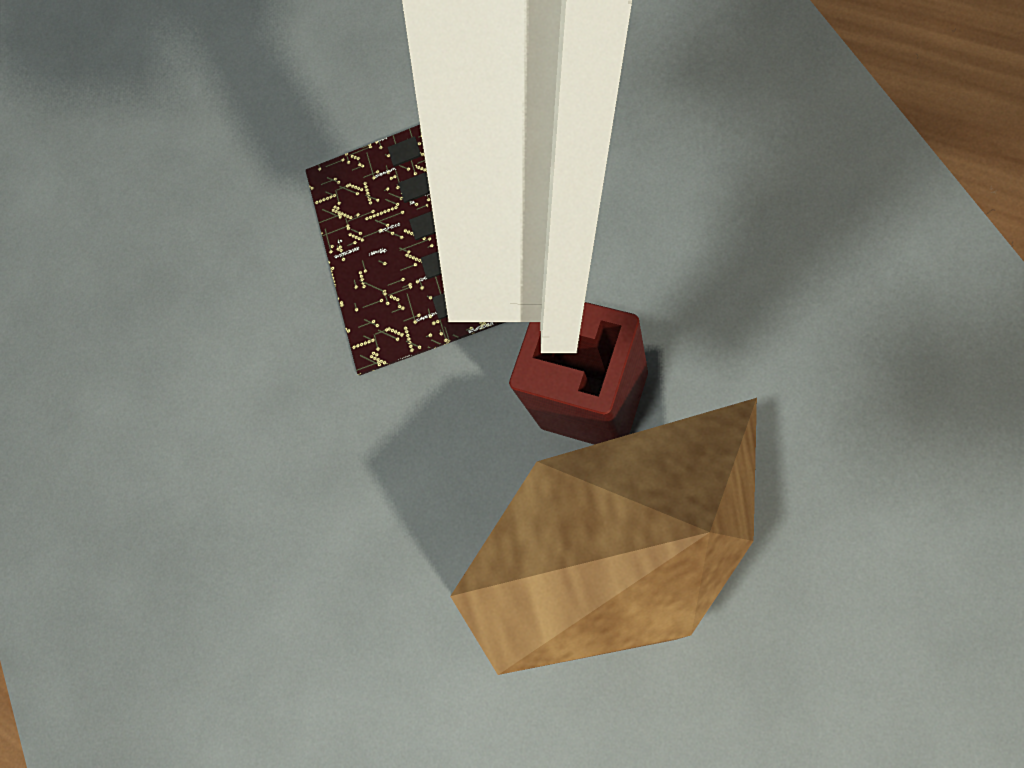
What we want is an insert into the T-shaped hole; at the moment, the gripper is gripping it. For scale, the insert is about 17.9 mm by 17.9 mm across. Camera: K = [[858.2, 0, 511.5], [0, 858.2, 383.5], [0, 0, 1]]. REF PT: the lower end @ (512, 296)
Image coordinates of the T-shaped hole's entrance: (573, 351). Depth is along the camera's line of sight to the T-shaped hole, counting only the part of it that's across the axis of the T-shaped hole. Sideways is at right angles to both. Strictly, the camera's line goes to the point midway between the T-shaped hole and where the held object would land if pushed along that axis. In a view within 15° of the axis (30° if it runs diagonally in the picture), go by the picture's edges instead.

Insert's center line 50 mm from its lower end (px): (512, 23)
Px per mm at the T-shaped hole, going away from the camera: 4.0
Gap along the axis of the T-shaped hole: 79.7 mm
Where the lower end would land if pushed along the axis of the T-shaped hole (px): (580, 425)

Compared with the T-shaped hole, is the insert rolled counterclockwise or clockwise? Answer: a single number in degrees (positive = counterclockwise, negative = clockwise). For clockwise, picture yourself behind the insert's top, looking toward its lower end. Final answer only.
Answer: 20

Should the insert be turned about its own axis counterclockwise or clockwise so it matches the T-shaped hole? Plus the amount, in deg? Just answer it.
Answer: Clockwise, 20°

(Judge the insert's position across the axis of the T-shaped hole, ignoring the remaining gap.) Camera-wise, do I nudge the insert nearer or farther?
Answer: farther

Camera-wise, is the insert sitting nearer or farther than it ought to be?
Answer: nearer

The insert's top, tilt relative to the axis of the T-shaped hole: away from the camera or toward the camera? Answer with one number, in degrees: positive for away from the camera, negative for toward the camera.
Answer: 2

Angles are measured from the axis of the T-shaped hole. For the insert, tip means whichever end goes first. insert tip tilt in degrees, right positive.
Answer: -13

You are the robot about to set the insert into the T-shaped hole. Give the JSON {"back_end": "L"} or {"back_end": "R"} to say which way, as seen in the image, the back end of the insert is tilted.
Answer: {"back_end": "R"}
